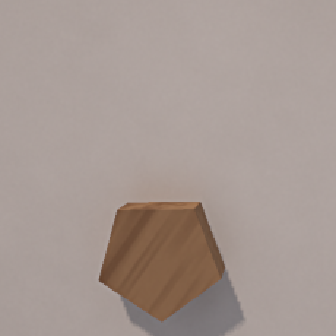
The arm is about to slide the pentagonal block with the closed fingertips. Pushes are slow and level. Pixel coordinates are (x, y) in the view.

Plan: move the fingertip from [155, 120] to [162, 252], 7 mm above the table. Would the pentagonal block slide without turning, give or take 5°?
Yes
